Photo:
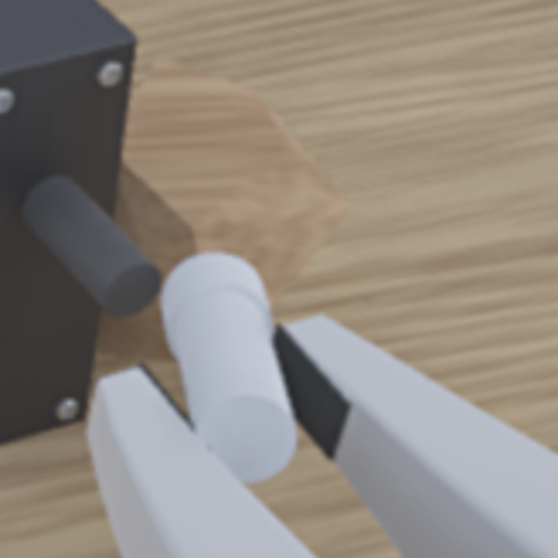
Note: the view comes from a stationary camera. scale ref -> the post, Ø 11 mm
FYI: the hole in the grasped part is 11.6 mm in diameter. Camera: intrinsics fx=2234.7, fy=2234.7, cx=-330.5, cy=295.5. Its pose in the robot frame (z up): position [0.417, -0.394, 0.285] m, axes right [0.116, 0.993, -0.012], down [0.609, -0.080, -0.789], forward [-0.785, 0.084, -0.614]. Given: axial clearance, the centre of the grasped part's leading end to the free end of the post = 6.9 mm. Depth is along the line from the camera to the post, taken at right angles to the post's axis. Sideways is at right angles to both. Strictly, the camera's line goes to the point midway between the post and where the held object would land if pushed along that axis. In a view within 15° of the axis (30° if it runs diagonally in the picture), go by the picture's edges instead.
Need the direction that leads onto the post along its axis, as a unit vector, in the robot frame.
[-0.96, -0.27, 0.00]

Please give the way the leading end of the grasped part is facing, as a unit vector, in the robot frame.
[-0.94, 0.24, -0.26]

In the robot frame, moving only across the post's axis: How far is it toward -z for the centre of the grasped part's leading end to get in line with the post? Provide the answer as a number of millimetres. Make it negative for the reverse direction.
0.0

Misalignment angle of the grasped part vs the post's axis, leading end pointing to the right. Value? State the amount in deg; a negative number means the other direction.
+12

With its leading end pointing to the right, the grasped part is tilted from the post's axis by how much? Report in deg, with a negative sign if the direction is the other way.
+12

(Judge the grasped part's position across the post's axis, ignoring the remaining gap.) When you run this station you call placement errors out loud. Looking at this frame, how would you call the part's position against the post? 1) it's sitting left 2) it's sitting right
2

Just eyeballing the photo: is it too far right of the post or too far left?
It's too far right.

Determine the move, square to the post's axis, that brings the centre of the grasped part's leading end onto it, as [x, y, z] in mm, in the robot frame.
[2.9, -10.5, 0.0]

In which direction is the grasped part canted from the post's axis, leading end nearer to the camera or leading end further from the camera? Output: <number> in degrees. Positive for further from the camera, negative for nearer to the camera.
+31

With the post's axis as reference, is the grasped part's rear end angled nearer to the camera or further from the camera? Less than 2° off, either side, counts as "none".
Nearer
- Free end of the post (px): [133, 291]
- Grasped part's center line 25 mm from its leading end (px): [227, 360]
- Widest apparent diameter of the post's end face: 67 px
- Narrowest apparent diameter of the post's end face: 43 px
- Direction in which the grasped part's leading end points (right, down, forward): [0.13, -0.38, 0.91]
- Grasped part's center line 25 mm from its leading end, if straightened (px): [300, 388]
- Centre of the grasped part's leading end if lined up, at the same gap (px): [156, 314]
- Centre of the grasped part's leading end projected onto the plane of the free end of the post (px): [189, 275]
